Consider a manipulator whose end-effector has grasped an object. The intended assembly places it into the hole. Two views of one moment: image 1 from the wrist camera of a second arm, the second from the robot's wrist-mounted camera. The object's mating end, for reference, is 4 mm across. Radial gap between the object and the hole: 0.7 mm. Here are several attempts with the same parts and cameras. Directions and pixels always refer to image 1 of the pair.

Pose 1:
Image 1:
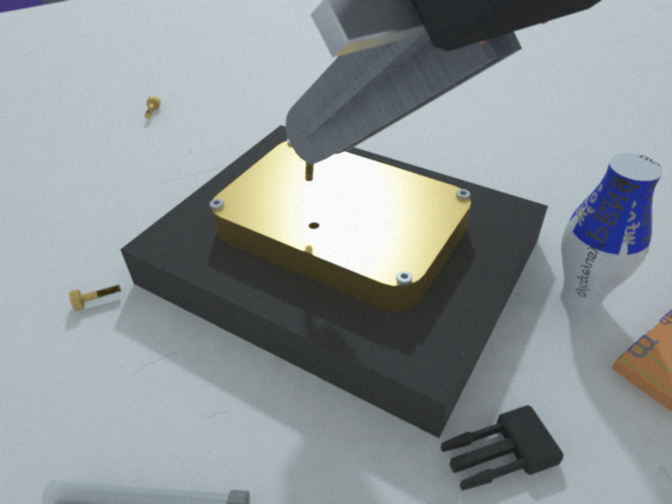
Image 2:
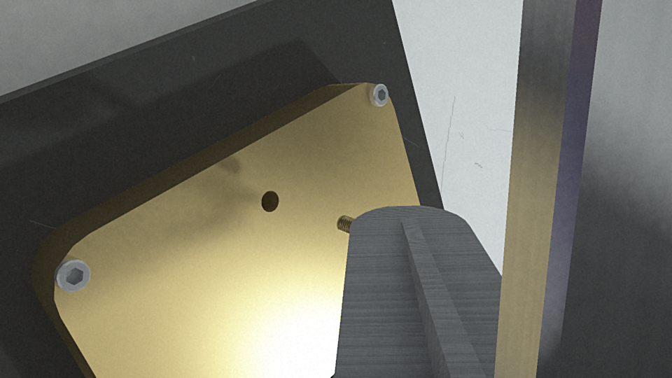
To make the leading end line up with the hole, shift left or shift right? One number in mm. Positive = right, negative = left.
0.9

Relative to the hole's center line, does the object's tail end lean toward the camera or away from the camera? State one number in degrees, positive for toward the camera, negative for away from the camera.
-5

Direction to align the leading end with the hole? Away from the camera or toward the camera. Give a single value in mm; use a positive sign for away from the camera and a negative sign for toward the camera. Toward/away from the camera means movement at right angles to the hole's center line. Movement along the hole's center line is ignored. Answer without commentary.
-8.7

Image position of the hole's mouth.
(313, 225)

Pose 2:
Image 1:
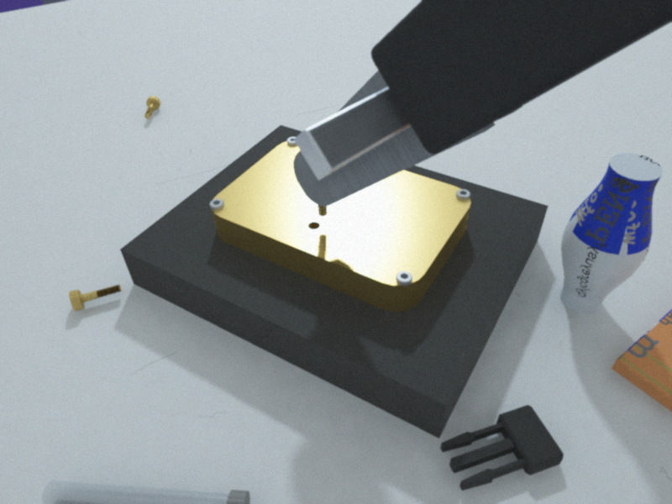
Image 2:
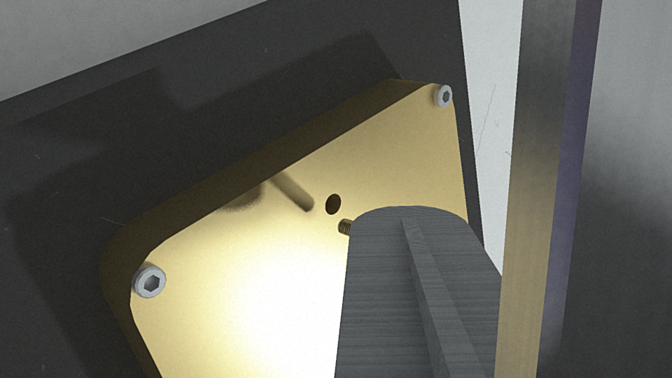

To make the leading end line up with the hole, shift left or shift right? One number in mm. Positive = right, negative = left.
-4.1

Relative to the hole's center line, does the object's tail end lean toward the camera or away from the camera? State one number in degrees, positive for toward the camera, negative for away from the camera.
2

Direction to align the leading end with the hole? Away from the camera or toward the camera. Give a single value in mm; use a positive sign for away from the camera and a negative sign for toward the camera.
-0.3

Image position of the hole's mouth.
(313, 225)

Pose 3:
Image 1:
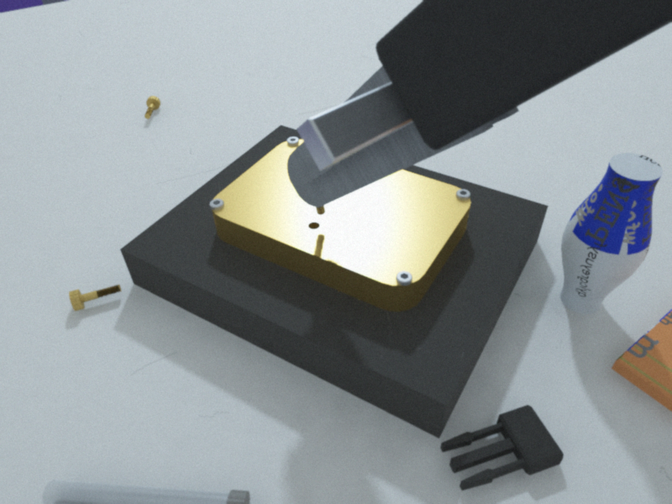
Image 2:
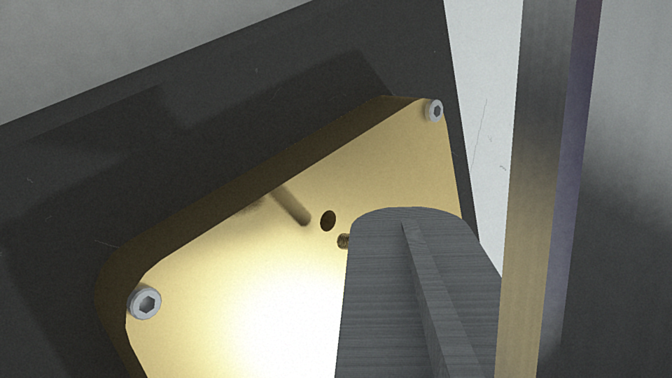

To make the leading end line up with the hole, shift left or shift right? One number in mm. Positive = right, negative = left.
-3.5

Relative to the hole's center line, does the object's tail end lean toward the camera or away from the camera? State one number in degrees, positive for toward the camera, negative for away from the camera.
5

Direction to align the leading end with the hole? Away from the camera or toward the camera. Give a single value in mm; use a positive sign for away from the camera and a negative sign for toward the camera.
-1.0

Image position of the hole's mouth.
(313, 225)

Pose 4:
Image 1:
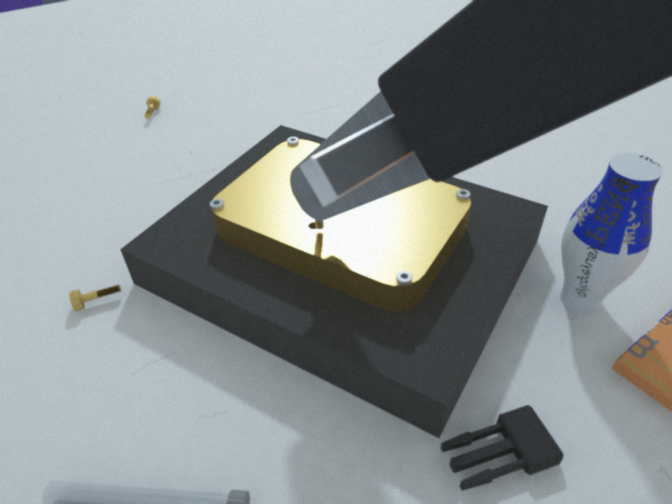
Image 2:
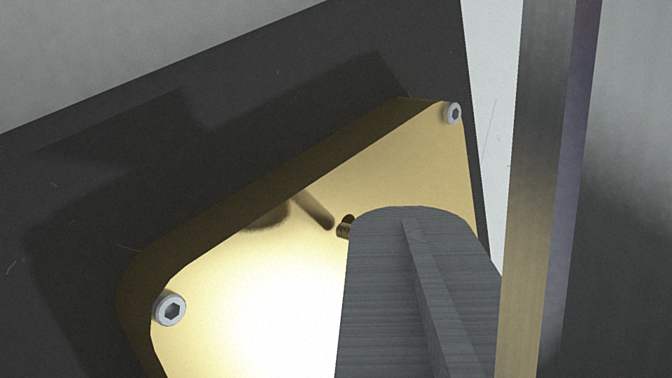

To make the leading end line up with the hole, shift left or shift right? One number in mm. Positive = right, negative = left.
-2.5

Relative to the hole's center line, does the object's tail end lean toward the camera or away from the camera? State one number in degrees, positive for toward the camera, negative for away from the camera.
1

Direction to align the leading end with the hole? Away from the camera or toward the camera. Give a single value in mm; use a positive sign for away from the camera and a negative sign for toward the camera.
3.5

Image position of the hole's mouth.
(313, 225)
